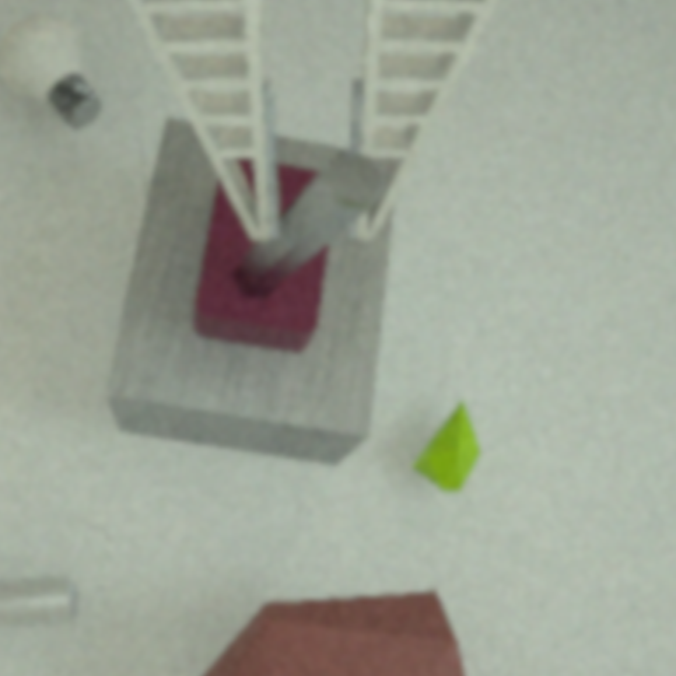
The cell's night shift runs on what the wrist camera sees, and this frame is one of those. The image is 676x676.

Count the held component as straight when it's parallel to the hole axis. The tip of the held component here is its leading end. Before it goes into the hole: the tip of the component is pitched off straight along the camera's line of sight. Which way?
Away from the lens
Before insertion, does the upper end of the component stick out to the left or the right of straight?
right
